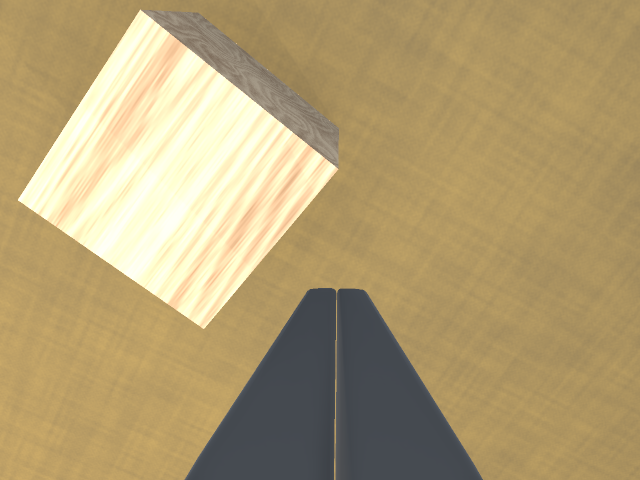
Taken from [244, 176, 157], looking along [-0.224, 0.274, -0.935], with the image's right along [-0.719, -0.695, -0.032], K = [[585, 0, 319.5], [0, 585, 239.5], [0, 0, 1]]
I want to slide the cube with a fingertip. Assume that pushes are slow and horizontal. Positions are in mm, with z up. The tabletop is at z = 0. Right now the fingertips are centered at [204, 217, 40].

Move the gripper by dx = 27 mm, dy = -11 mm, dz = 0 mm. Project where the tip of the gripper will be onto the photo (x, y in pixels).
[282, 178]

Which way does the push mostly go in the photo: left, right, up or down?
up

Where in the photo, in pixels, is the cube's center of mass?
[200, 159]

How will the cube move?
It slides, and turns counterclockwise by about 20° (seen from above).
